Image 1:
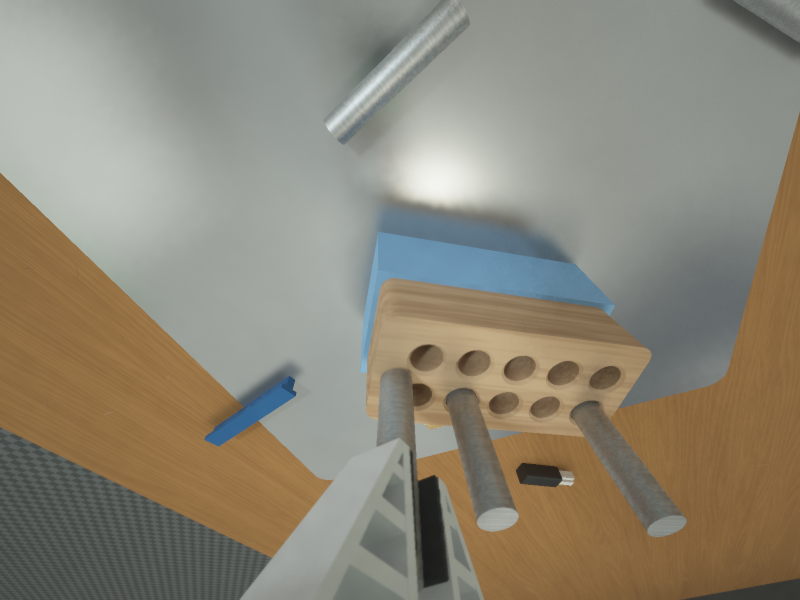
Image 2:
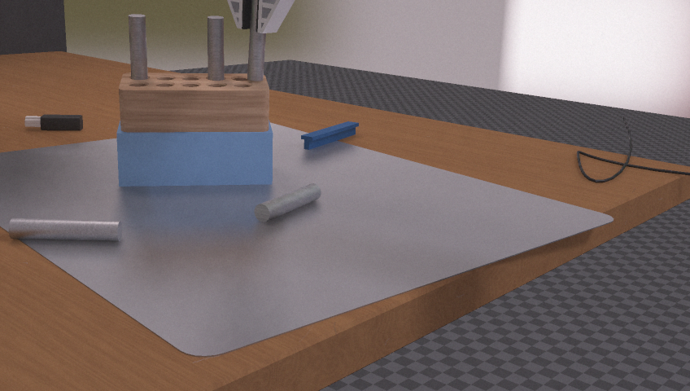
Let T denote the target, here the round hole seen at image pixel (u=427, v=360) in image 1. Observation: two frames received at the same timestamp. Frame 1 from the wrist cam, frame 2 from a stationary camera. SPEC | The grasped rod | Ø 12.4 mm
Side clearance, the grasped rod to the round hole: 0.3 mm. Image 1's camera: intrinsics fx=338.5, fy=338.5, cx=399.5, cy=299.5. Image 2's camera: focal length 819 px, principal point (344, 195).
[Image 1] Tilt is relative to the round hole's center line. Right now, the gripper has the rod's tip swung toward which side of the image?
Right
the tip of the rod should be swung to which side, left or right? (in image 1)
left
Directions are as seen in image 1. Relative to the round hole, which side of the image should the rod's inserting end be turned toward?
Left
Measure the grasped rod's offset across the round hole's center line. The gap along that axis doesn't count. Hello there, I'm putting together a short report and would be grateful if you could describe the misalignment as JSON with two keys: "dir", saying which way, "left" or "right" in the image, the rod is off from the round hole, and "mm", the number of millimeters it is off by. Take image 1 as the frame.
{"dir": "left", "mm": 13.0}
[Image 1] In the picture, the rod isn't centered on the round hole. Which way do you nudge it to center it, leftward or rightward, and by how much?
Rightward, 13.0 mm
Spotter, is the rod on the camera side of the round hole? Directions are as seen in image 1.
No
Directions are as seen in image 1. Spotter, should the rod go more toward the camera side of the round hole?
Yes
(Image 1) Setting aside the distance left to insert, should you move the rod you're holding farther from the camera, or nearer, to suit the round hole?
Nearer
